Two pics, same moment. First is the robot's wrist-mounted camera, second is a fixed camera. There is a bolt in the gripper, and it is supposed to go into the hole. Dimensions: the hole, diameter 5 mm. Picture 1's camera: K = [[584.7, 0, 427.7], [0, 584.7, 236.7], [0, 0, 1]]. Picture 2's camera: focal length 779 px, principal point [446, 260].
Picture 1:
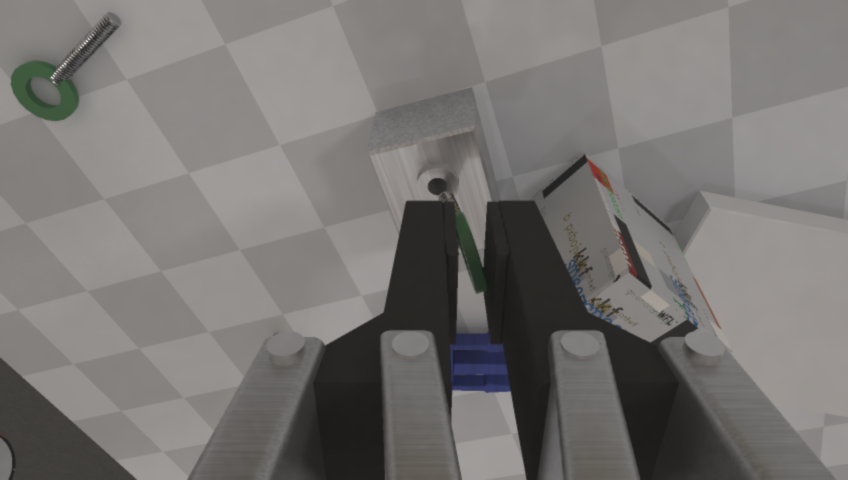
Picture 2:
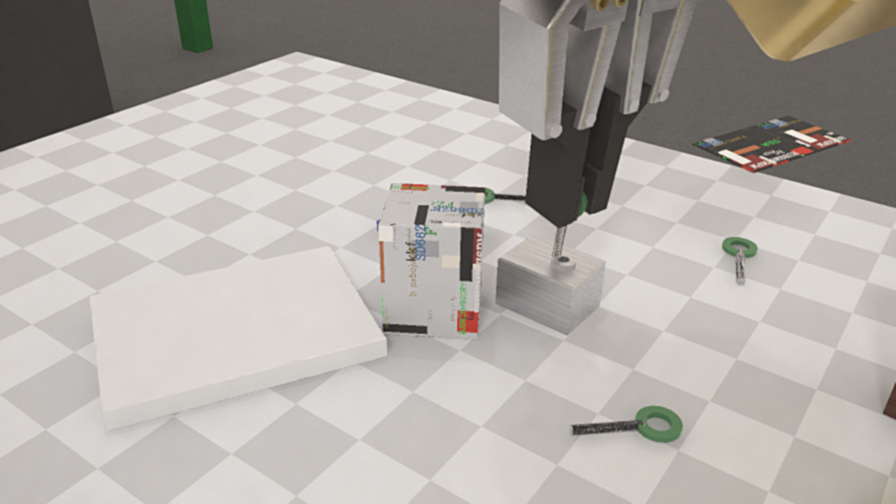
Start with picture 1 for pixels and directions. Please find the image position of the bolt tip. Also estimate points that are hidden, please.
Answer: [446, 198]

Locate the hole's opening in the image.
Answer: [437, 186]

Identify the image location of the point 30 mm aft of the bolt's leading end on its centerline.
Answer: [467, 249]

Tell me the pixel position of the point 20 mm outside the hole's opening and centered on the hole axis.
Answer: [436, 235]

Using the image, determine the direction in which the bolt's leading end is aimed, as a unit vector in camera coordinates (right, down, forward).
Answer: [-0.11, -0.39, 0.91]

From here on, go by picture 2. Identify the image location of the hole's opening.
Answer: [563, 259]

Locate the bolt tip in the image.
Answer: [556, 255]

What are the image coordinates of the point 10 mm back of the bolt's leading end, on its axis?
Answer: [559, 238]

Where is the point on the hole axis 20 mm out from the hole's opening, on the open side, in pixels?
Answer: [568, 216]

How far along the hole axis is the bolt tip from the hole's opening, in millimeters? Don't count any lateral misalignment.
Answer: 1.6 mm

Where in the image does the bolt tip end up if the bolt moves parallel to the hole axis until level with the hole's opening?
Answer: [555, 258]

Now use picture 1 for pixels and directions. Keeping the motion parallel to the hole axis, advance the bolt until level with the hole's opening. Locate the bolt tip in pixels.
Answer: [446, 195]

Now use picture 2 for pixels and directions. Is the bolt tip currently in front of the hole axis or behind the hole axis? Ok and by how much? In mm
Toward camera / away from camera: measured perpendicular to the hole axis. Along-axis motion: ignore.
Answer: behind, 0.2 mm

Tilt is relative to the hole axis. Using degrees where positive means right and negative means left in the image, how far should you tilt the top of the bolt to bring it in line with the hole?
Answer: -4°

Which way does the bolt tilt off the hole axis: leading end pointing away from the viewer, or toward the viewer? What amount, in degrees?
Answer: away, 15°
